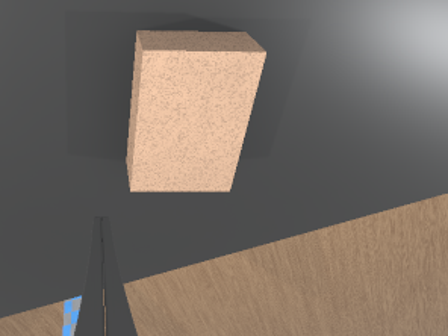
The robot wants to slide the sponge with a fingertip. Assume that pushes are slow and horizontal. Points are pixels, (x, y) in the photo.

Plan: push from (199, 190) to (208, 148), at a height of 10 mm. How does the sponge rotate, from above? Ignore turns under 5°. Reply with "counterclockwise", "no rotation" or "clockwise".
counterclockwise
